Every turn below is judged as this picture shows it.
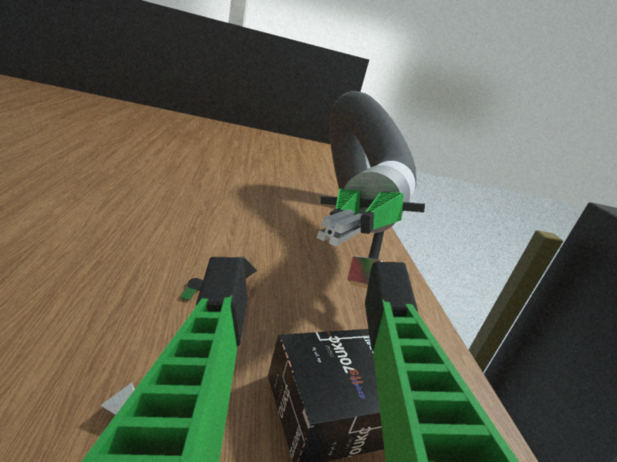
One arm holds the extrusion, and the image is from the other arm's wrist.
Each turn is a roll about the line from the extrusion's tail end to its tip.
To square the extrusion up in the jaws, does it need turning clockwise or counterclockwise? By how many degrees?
17° counterclockwise

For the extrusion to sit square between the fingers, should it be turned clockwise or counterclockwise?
Counterclockwise
